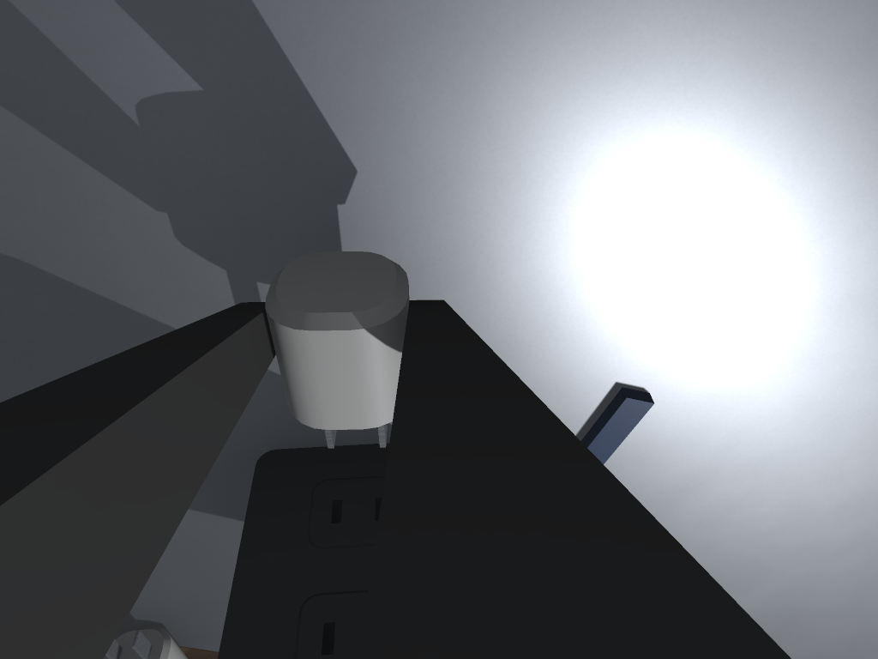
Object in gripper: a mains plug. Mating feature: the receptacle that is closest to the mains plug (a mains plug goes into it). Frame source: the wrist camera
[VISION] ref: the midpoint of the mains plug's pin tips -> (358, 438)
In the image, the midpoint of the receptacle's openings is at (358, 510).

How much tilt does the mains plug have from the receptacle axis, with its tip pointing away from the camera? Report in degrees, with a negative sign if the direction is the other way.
-1
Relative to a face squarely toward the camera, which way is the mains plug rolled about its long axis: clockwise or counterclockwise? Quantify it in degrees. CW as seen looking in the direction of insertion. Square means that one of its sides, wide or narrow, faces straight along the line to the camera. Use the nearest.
clockwise, 10°
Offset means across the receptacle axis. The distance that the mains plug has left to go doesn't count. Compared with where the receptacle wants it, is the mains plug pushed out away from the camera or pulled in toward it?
Pulled in
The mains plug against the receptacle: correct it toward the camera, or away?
away
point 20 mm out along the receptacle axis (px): (352, 468)
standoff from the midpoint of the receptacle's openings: 36.4 mm
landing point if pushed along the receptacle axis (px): (369, 519)
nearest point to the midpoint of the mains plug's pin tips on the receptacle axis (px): (346, 429)
